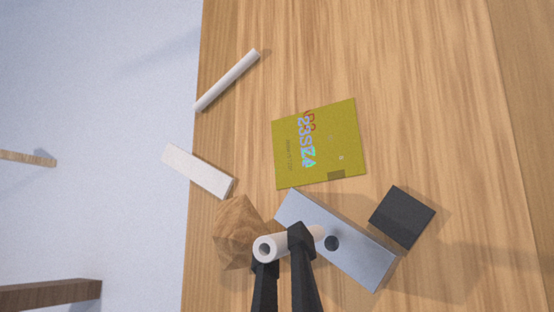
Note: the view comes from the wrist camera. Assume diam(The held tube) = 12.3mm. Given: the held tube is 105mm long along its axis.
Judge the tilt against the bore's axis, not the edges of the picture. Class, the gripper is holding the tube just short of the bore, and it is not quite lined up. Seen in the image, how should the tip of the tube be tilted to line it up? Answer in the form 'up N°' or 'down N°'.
down 5°
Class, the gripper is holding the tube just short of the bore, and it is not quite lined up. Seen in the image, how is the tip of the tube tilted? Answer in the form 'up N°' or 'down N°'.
up 5°
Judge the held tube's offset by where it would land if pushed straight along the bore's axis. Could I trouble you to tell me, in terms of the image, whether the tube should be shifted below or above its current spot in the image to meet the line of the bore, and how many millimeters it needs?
Below, 7.8 mm
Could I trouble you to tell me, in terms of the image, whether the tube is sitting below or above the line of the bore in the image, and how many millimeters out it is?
Above, 7.8 mm
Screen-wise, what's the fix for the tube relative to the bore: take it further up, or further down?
Take it further down on the screen.
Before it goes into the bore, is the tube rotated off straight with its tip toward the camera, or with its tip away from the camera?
It's rotated with its tip away from the camera.
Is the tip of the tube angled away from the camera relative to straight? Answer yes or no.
yes
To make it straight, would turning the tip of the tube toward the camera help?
Yes
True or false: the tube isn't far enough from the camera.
False
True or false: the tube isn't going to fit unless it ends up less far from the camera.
True
